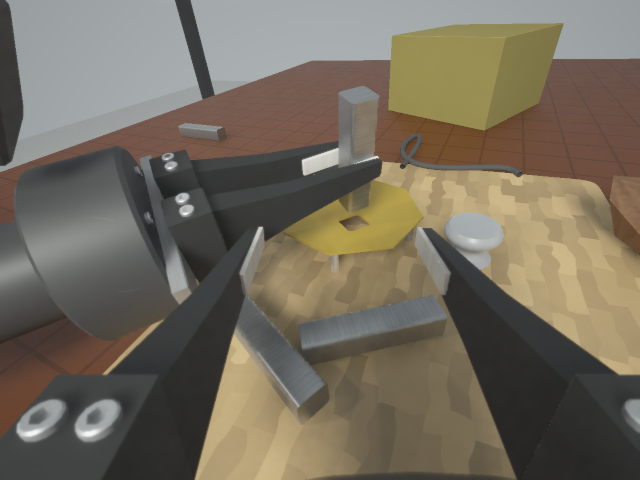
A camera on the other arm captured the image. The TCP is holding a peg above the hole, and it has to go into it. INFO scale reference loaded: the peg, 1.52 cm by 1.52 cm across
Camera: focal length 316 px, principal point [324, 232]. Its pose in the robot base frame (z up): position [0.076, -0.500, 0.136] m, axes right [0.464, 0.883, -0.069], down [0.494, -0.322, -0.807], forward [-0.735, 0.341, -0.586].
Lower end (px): [353, 202]
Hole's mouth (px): [353, 222]
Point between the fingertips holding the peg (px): [368, 155]
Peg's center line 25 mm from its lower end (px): [355, 169]
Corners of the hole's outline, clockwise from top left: [336, 220], [357, 212], [371, 224], [349, 232]
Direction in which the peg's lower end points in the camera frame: [0.03, 0.68, 0.73]
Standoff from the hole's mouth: 13.7 mm
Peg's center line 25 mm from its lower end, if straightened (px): [353, 165]
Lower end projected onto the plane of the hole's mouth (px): [353, 220]
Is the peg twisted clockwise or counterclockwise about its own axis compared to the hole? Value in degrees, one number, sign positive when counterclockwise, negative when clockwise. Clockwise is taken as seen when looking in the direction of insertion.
-1
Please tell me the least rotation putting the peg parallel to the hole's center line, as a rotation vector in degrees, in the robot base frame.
[-3, -11, 0]
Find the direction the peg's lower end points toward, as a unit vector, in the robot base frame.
[-0.19, 0.06, -0.98]
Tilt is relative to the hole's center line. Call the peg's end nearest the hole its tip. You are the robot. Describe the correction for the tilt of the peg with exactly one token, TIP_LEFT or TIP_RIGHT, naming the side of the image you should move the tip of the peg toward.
TIP_RIGHT
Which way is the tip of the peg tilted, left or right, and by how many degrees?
Left, 3 degrees
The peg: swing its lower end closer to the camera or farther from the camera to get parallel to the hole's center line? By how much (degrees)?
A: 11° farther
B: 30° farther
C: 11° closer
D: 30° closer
C
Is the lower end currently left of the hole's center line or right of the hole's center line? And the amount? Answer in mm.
0.0 mm
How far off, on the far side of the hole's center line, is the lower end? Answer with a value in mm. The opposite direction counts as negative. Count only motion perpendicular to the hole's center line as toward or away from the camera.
1.7
